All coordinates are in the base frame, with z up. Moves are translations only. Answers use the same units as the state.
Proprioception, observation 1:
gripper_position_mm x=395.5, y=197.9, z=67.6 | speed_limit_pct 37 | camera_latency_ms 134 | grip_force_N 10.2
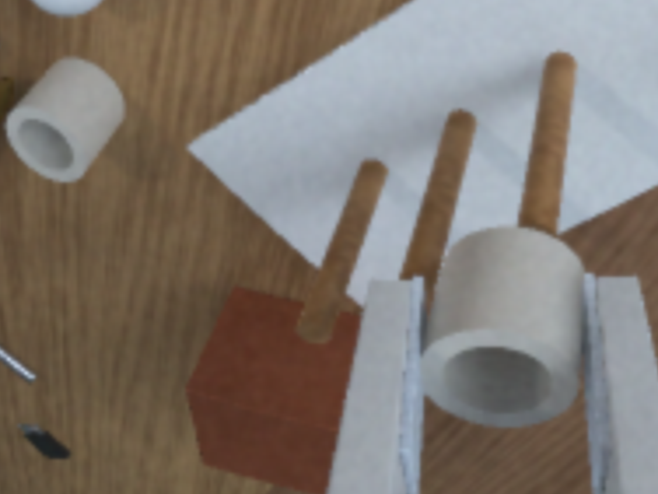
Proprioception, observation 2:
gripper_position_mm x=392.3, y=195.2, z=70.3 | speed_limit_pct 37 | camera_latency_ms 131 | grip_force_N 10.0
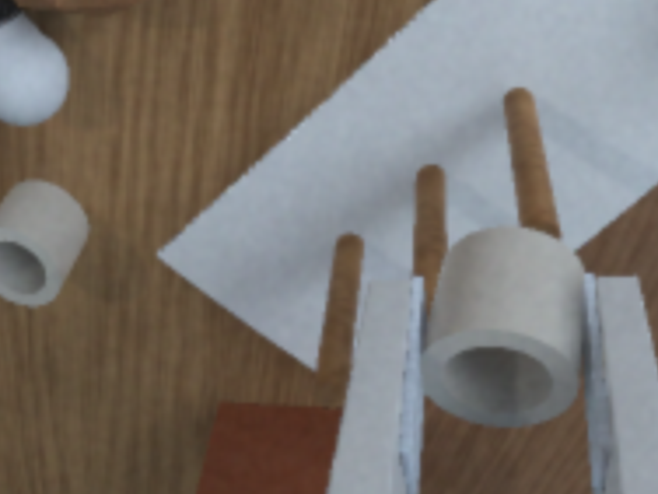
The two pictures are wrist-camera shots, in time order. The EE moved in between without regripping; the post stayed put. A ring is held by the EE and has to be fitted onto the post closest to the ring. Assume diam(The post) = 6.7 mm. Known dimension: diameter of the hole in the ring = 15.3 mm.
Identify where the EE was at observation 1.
x=395.5, y=197.9, z=67.6
